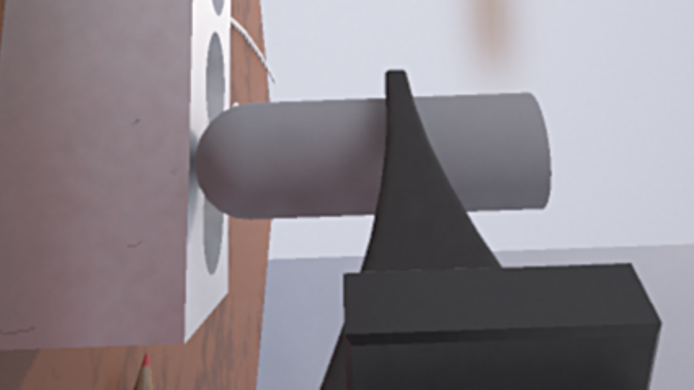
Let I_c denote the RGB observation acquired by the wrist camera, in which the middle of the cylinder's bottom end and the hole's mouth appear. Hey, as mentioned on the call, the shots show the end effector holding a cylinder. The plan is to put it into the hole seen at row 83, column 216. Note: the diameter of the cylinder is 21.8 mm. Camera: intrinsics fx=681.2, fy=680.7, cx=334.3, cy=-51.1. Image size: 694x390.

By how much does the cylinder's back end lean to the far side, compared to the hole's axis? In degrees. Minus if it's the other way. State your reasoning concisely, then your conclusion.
Tip at (196, 161)
50 mm back along its center line: (453, 152)
If it were straight, that would be at (453, 152)
The difference has a component of 0.0 px to the far side
At about 0.85 px/mm, that's 0.0 / 0.85 = 0.0 mm
Its back end leans asin(0.0 / 50) = 0° that way
So: 0

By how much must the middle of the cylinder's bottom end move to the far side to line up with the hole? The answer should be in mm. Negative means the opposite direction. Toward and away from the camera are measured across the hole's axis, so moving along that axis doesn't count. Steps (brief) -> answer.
Tip at (196, 161), hole at (216, 83)
Gap along the axis ≈ 0.2 mm
Pushed straight in, it lands at (195, 161)
Its miss has a component of 19.3 px to the near side
Scale that way ≈ 0.93 px/mm
Offset = 19.3 / 0.93 = 20.8 mm
So: 20.8

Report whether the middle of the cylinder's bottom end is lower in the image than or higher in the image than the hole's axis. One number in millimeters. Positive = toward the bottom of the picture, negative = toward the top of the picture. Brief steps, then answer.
Tip at (196, 161), hole at (216, 83)
Gap along the axis ≈ 0.2 mm
Pushed straight in, it lands at (195, 161)
Its miss has a component of 76.7 px toward the bottom of the picture
Scale that way ≈ 4.85 px/mm
Offset = 76.7 / 4.85 = 15.8 mm
So: 15.8

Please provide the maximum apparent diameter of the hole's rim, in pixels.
106 px

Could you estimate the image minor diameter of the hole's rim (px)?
19 px

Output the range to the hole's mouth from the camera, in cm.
16.2 cm

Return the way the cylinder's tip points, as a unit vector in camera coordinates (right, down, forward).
[-1.00, 0.04, 0.01]

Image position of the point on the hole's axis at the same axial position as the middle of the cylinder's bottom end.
(216, 83)
